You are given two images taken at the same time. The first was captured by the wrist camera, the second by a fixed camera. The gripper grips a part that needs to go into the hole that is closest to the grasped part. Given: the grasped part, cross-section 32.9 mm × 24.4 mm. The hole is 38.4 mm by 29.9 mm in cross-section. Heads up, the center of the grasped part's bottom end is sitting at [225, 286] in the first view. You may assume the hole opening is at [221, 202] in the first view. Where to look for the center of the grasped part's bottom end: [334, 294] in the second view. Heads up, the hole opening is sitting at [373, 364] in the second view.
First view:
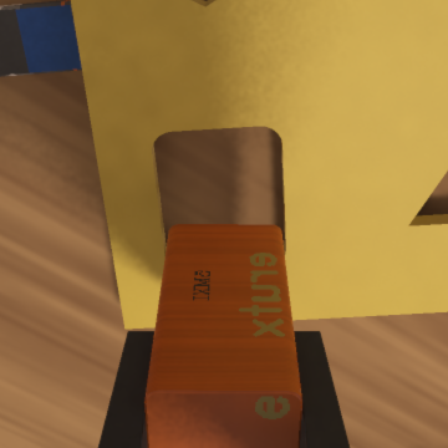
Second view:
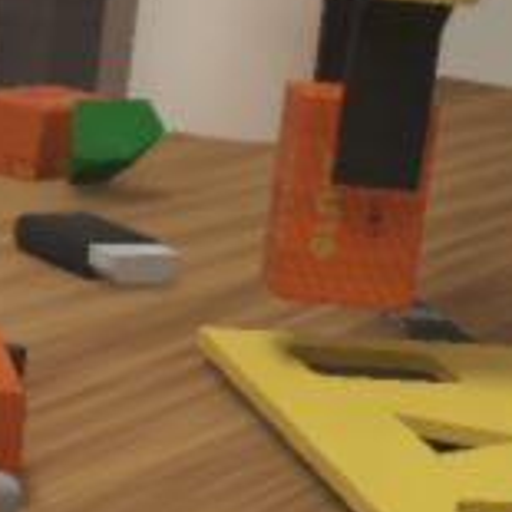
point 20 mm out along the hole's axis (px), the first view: [221, 250]
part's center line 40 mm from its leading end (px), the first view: [223, 426]
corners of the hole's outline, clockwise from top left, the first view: [149, 132], [281, 124], [286, 265], [166, 272]
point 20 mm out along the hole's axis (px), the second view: [384, 283]
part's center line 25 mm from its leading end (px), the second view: [348, 191]
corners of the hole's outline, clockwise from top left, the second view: [280, 344], [428, 353], [468, 384], [313, 375]
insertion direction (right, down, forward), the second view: [-0.13, 0.97, 0.18]
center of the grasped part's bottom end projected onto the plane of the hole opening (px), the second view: [325, 361]
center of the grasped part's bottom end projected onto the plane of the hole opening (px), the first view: [225, 244]
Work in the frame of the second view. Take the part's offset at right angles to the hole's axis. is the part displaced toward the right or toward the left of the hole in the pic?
toward the left
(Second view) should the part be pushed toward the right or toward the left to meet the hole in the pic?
toward the right
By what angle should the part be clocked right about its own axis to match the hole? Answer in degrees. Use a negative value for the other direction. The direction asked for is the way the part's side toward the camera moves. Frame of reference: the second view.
3.9
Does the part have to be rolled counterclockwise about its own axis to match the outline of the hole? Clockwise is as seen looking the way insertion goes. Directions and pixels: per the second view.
yes
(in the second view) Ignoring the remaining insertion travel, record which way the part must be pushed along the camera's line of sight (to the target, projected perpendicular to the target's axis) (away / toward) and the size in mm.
Away, 3.9 mm
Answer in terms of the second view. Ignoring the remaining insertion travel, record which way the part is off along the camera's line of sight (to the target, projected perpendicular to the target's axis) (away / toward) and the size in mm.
Toward, 3.9 mm
